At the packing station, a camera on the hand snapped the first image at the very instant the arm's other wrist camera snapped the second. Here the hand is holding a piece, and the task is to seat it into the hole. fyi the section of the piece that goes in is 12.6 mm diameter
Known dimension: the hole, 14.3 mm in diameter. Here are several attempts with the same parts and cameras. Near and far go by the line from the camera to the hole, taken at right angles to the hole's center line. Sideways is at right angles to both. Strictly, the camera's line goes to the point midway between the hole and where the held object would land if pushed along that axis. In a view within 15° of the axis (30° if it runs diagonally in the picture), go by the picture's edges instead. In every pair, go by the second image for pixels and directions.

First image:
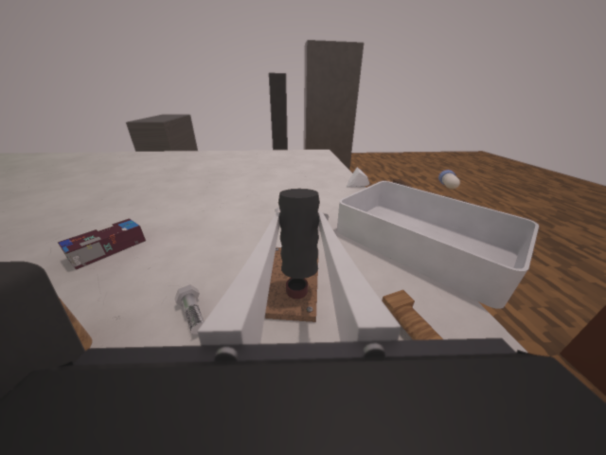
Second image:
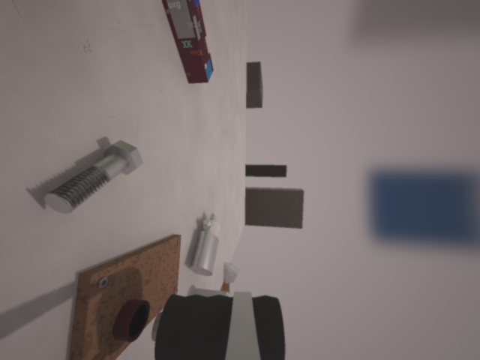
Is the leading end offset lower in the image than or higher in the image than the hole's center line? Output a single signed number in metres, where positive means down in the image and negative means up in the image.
0.0014

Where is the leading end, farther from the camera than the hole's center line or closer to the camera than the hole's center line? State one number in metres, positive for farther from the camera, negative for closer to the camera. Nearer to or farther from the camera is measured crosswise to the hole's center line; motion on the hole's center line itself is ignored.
0.0020

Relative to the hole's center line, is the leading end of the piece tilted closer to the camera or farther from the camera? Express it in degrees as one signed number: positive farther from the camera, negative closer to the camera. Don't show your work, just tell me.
-6

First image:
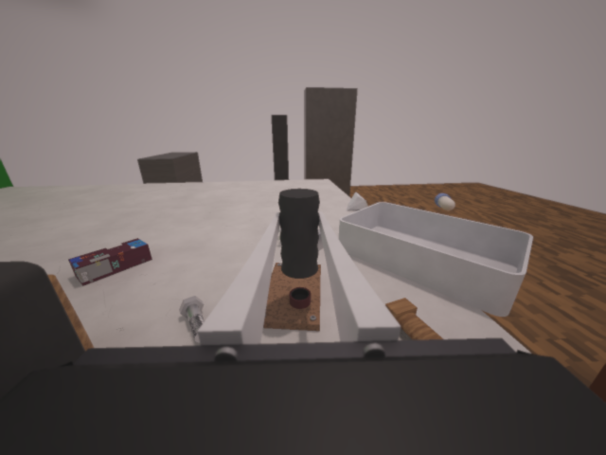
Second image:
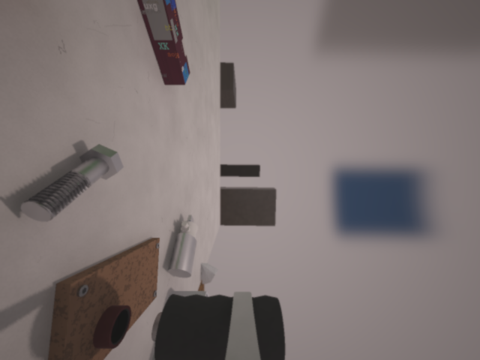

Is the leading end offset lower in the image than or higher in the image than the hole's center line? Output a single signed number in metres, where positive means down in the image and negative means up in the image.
0.0000

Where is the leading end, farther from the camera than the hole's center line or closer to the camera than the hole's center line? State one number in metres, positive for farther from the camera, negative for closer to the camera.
0.0000

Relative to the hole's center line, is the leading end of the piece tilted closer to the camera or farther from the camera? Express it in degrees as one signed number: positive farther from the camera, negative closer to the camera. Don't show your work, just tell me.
0
